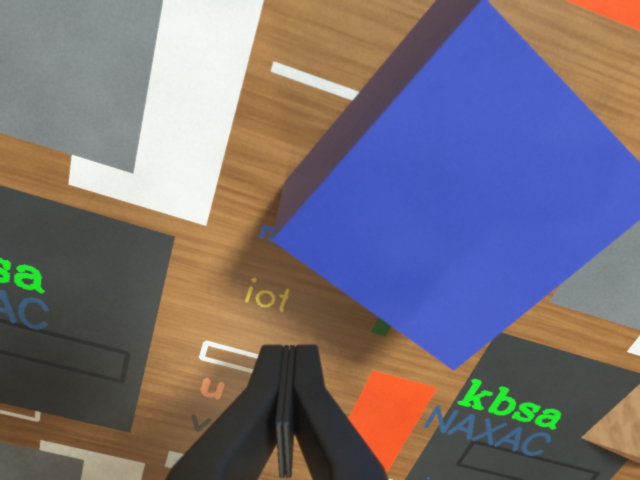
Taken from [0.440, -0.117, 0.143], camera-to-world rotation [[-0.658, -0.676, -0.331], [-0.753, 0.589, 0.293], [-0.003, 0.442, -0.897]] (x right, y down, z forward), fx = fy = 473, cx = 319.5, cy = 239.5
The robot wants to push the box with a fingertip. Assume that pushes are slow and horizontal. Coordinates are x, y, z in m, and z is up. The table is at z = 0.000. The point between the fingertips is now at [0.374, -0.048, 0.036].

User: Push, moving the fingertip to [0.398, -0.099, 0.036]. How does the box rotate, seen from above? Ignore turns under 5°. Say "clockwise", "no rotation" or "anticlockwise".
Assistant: clockwise

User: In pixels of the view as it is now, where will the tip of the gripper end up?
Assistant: [378, 204]

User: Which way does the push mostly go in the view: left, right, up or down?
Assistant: up
